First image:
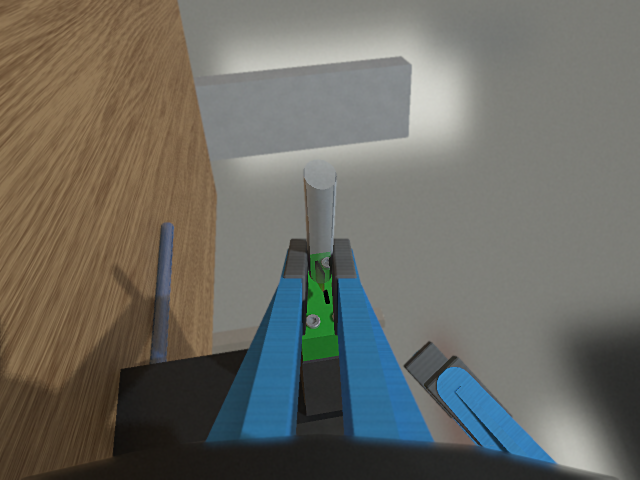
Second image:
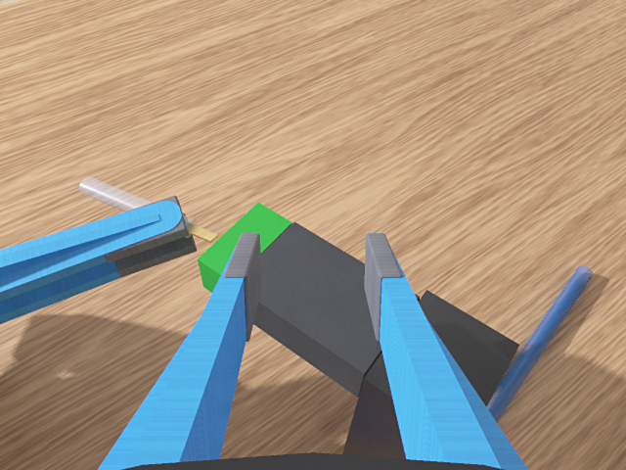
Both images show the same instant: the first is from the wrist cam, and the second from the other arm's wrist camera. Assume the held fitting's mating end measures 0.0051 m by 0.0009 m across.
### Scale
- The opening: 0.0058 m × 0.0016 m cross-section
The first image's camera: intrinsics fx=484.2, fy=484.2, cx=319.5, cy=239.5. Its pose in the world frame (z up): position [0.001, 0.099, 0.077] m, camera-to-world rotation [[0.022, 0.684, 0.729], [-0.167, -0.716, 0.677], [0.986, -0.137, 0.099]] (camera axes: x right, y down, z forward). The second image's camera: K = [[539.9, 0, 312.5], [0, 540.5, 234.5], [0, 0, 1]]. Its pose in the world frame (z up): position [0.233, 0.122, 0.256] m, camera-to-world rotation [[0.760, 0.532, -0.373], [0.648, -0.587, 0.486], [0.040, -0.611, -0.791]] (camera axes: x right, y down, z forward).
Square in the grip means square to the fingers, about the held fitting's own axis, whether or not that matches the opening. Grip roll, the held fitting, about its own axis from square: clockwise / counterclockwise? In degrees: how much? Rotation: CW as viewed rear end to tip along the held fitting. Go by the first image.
Counterclockwise, 27 degrees
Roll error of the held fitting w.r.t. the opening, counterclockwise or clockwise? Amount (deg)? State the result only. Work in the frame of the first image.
Counterclockwise, 17 degrees
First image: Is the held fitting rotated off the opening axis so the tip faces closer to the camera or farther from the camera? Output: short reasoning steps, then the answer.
If it were straight, the held fitting would be seen about 34° from end-on
It's seen about 23° from end-on
Its rear end leans 34 - 23 = 11° closer to the camera, so its tip points farther from the camera
Answer: Farther
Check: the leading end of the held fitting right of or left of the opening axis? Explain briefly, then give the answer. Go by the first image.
Tip at [319, 285], opening at [326, 296]
Gap along the axis ≈ 7.0 mm
Pushed straight in, it lands at [320, 296]
Its miss has a component of 6.4 px left
Scale that way ≈ 2.93 px/mm
Offset = 6.4 / 2.93 = 2.2 mm
Answer: Left
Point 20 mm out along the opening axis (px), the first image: [326, 262]
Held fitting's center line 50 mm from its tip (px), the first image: [319, 202]
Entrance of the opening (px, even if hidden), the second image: [226, 245]
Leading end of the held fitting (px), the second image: [214, 238]
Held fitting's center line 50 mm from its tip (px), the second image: [108, 194]
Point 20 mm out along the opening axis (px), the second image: [187, 219]
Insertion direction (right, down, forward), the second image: [0.81, 0.49, -0.33]
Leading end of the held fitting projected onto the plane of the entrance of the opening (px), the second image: [228, 247]
